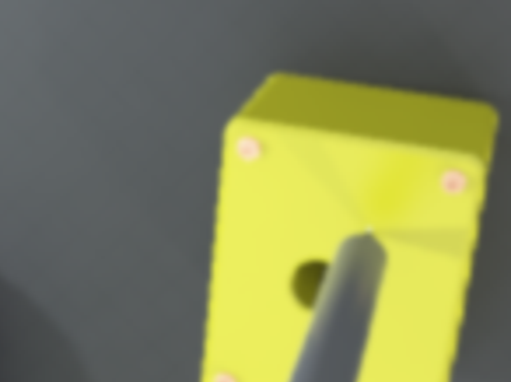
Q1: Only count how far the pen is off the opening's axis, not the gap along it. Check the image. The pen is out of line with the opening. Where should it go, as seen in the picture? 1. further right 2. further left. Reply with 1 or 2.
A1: 2
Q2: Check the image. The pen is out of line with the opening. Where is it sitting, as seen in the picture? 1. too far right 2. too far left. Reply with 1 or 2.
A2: 1
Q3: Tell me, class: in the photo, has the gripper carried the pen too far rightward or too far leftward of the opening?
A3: It has carried it too far rightward.
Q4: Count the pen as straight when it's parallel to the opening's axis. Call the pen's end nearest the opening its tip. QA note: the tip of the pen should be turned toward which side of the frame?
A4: Right
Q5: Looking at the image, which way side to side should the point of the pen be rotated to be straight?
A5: Right
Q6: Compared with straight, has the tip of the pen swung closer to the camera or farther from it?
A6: farther
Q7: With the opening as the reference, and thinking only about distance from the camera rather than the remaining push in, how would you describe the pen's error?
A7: Closer to the camera than the target
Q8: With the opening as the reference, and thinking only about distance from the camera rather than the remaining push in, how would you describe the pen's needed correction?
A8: Further from the camera
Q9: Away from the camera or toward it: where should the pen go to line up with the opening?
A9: Away from it
